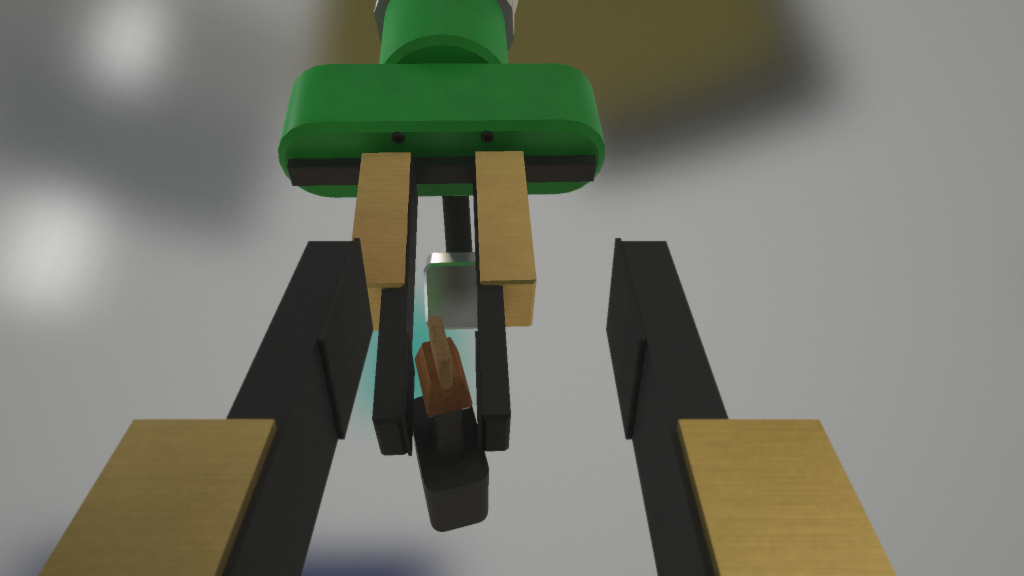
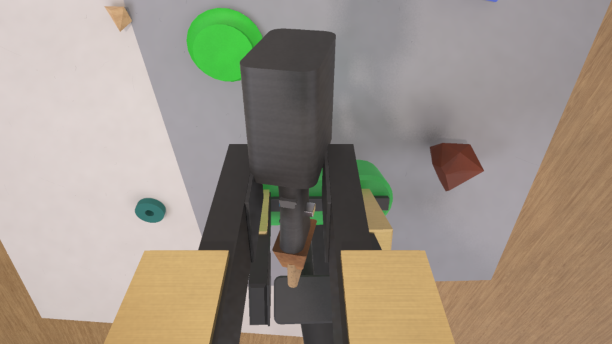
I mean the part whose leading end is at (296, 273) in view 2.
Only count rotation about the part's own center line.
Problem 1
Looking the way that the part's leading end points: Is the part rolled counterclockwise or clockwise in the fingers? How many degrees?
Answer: Clockwise, 12°

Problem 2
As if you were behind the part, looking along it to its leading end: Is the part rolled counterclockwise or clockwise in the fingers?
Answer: Clockwise
